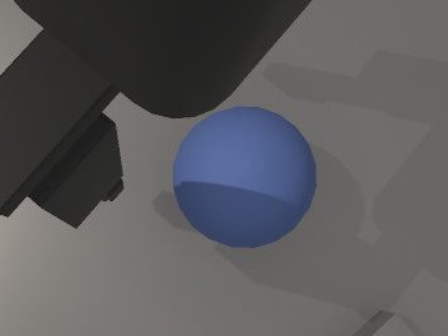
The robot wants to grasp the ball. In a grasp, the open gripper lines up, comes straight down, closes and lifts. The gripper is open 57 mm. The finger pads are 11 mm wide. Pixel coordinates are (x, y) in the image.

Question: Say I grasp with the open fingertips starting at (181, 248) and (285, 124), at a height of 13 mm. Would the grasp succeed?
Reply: Yes
